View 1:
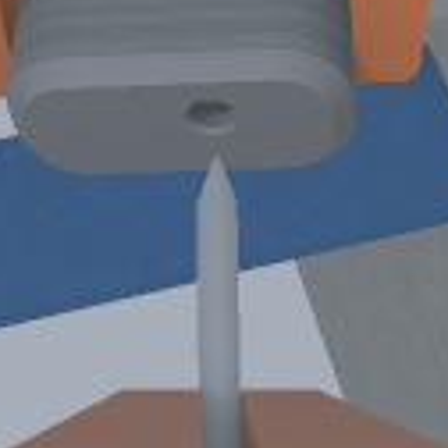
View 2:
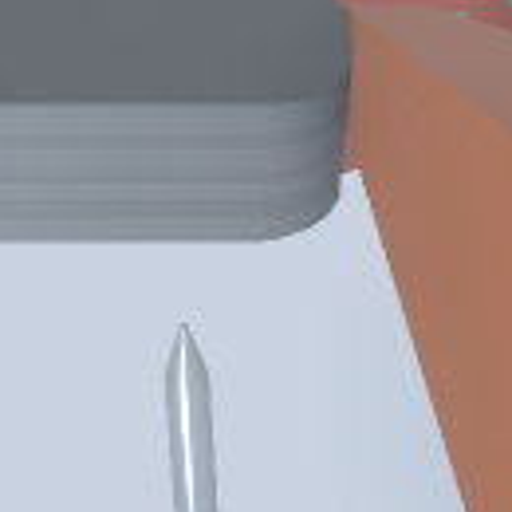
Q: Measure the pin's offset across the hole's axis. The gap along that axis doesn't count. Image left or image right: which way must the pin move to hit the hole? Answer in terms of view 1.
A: Image left
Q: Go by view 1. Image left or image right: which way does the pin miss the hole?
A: Image right
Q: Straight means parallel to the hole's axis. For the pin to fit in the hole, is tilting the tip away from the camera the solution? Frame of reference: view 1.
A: No
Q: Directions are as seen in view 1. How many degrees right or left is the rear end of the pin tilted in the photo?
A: 4° right.
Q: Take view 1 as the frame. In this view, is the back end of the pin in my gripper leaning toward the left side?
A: No
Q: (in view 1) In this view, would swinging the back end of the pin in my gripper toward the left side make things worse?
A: No
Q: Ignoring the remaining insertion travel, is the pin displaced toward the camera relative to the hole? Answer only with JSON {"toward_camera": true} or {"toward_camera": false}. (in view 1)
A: {"toward_camera": true}
